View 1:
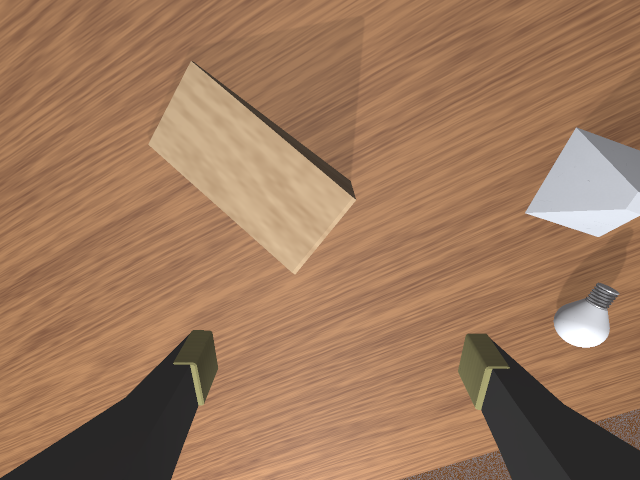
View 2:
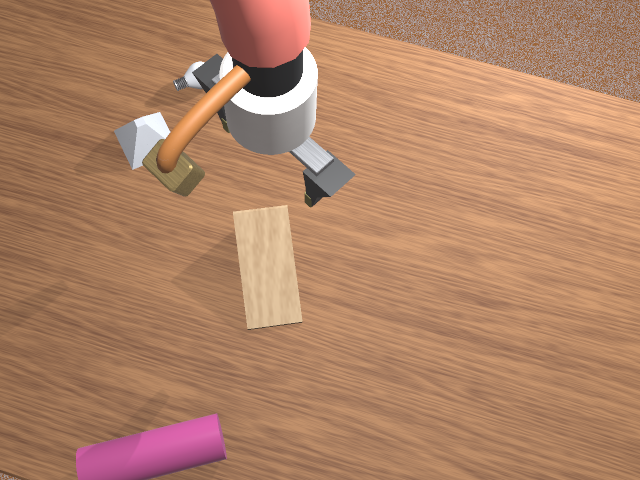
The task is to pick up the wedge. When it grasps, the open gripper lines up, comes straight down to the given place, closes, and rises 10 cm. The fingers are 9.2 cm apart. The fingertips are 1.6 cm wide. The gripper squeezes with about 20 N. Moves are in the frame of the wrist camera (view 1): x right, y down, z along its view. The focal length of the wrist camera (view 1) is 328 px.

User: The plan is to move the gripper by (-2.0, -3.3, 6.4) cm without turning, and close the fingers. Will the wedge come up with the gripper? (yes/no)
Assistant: no

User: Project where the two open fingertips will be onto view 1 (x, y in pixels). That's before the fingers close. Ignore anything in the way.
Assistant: (216, 255) and (377, 256)

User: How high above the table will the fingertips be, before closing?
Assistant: 1.6 cm
